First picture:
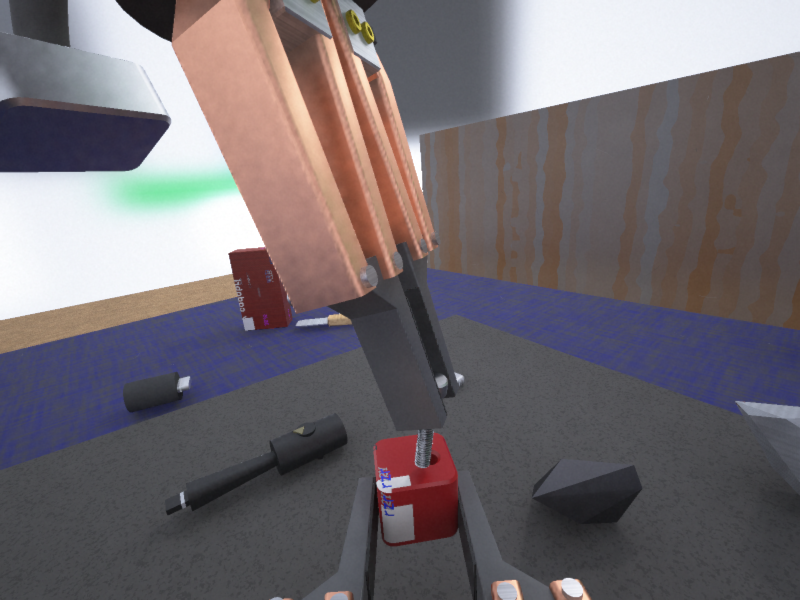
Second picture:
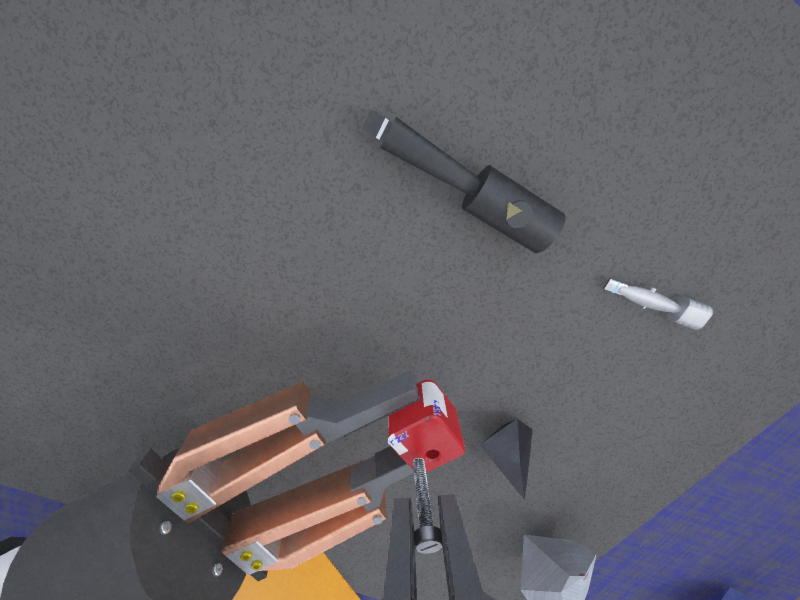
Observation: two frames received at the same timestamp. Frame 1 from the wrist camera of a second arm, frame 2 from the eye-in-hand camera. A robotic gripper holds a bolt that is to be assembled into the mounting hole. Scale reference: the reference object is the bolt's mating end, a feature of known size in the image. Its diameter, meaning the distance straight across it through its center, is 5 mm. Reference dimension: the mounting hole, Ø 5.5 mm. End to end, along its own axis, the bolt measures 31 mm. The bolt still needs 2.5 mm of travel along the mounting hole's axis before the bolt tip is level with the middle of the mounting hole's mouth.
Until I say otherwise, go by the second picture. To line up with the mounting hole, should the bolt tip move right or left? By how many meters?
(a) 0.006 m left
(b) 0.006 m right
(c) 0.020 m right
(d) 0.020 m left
b
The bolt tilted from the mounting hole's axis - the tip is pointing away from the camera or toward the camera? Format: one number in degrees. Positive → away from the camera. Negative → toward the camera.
-7.3
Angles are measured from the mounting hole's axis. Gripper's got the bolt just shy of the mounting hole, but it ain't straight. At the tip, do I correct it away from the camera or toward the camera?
Away
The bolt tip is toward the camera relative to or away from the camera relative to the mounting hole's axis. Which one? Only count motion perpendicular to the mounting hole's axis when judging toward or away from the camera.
Toward
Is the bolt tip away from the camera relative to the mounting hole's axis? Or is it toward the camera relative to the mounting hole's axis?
Toward
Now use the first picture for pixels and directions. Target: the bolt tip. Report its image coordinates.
(422, 463)
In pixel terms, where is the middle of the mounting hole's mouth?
(429, 457)
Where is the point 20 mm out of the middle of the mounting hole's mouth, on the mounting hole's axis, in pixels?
(428, 406)
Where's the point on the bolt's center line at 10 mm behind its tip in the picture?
(425, 437)
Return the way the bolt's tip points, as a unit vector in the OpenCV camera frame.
[-0.08, 0.95, 0.31]
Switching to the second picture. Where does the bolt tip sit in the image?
(418, 461)
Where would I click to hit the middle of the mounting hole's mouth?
(432, 456)
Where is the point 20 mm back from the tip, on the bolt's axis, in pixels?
(424, 512)
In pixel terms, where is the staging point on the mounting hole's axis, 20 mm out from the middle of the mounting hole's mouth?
(438, 502)
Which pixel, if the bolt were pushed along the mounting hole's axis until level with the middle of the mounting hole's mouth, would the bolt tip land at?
(418, 456)
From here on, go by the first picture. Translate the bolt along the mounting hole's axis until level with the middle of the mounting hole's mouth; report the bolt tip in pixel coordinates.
(422, 469)
